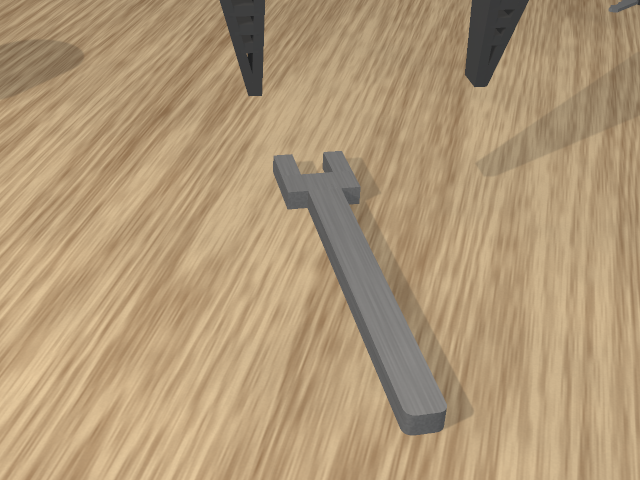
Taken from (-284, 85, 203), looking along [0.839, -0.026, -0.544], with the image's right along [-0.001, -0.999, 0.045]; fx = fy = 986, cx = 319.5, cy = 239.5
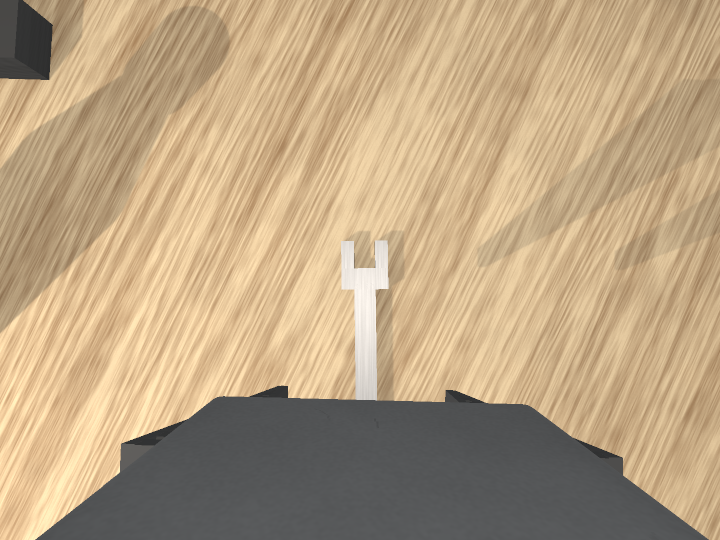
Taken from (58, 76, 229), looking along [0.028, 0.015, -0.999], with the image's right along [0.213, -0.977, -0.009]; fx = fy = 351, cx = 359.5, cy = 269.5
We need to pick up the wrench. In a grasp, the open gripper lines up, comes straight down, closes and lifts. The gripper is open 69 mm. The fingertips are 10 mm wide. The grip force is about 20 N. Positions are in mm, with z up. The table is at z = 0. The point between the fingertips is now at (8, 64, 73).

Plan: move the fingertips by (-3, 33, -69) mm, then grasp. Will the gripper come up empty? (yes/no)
yes

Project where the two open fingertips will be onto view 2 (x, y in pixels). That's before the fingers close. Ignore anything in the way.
(258, 354) and (367, 357)

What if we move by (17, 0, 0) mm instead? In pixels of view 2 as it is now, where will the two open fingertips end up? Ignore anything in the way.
(296, 359) and (453, 363)

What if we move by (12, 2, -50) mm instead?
(306, 347) and (425, 350)

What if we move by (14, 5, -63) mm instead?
(305, 339) and (417, 342)

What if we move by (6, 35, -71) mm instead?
(260, 339) and (367, 342)
